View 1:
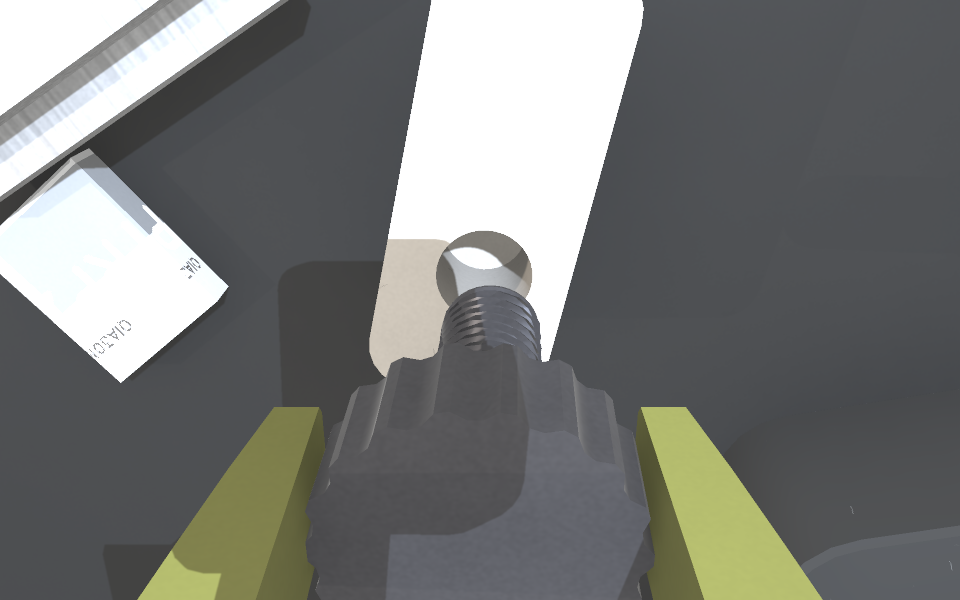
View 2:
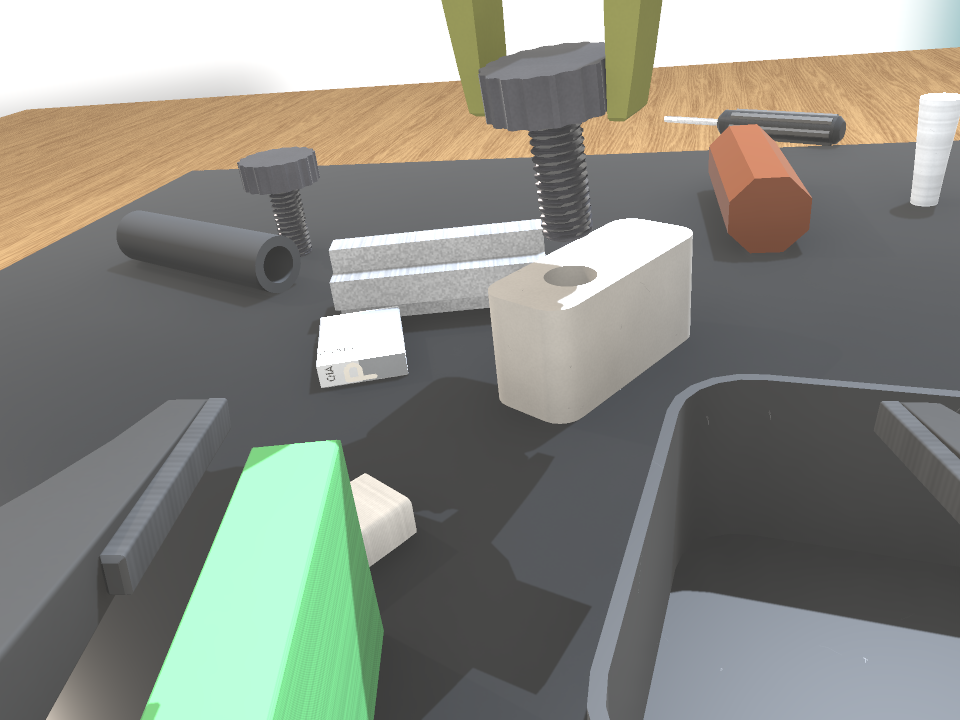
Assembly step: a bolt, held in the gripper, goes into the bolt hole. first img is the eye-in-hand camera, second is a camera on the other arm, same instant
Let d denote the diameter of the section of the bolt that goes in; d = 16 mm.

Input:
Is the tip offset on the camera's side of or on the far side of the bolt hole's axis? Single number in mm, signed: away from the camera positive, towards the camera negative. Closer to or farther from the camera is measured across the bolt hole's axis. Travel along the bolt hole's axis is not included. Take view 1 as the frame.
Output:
2.6

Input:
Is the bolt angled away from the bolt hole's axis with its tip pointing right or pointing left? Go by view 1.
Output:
right

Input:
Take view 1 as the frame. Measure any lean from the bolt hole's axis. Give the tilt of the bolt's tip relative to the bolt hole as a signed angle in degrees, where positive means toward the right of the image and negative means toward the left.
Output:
+1.8°

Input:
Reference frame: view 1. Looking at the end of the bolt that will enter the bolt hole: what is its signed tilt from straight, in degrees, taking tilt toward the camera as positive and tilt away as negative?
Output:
4.9°

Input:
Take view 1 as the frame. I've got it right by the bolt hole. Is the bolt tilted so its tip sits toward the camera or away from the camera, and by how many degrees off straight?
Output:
Tip toward the camera, 4.9°
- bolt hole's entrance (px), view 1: (484, 276)
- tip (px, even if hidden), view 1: (491, 326)
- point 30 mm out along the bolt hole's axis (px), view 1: (482, 350)
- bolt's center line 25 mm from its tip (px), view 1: (485, 417)
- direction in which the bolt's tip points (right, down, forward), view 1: [0.04, -0.46, 0.89]
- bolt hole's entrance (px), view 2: (570, 275)
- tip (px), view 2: (568, 231)
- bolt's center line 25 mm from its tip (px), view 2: (558, 152)
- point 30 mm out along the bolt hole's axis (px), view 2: (565, 183)
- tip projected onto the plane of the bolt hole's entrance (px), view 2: (570, 279)
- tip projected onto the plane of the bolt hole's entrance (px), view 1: (491, 289)
